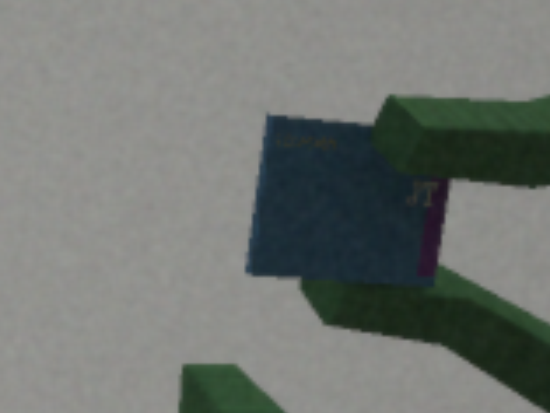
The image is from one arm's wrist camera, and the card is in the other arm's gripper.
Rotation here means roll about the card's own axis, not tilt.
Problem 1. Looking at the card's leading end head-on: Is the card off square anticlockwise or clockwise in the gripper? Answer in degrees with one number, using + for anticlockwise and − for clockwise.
25
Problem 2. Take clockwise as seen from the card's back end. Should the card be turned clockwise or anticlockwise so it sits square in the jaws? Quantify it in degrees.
anticlockwise, 25 degrees
